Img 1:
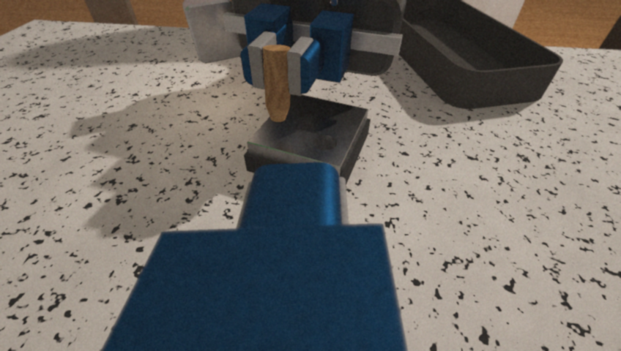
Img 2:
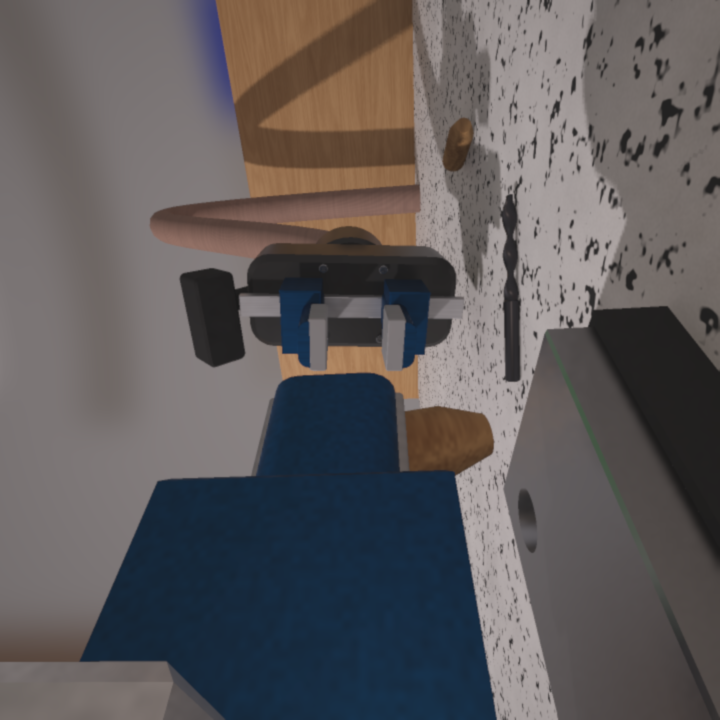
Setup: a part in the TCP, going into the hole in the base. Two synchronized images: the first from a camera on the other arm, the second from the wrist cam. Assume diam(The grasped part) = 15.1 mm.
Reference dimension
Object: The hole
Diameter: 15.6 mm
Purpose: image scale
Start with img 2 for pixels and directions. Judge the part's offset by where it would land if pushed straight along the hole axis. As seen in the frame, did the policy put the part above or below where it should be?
Above
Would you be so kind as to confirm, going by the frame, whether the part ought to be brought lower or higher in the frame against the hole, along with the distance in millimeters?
Lower, 19.2 mm
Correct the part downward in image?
Yes
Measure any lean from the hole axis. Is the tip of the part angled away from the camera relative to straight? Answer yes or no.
yes
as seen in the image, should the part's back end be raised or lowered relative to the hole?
it should be raised.
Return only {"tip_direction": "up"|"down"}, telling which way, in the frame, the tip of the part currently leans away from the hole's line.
{"tip_direction": "up"}
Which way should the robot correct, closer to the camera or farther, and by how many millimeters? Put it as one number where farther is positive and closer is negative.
+24.0 mm
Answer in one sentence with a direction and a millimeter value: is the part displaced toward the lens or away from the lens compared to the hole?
It is displaced 24.0 mm toward the lens.
